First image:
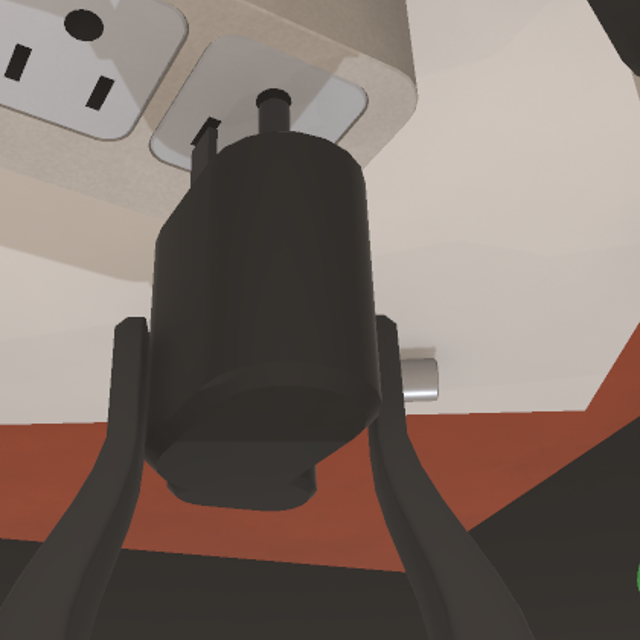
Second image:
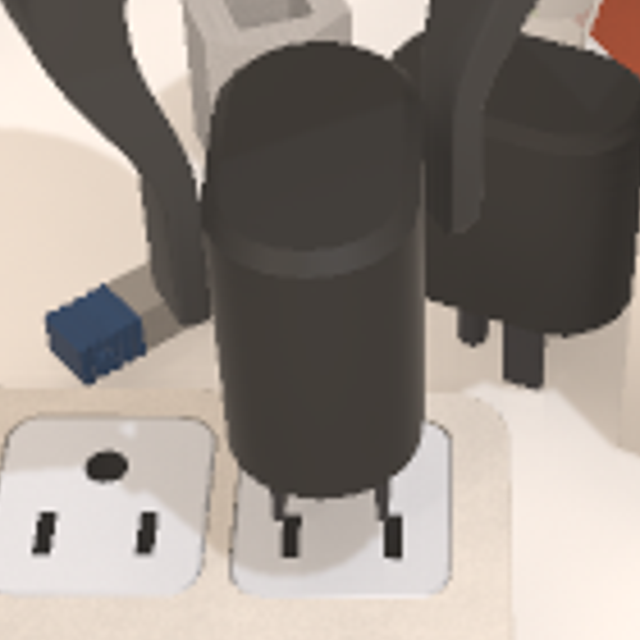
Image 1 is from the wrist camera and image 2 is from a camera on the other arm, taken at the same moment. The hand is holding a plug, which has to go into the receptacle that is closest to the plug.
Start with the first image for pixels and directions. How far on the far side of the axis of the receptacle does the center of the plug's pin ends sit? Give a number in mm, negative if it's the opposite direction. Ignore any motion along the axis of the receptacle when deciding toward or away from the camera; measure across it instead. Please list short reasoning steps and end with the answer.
The first image: leading end at (255, 132), receptacle at (255, 126)
The second image: leading end at (334, 473), receptacle at (343, 504)
Let g be the gap along the axis, d the offset away from the first image's camera, and s the offset to the right in the first image
s ≈ 0.0 mm
In the first image it looks 0.9 mm out along the axis: 0.72 g + 0.7 d = 0.9
In the second image it looks 4.0 mm out along the axis: 0.65 g - 0.69 d + 0.32 s = 4.0
Solving: g = 3.6 mm, d = -2.4 mm
Final answer: -2.4
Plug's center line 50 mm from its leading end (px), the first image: (255, 420)
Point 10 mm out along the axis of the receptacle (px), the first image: (256, 174)
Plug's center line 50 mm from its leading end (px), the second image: (314, 167)
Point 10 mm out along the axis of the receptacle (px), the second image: (341, 451)
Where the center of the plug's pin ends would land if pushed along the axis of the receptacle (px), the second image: (335, 492)
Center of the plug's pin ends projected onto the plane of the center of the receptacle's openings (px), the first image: (255, 115)
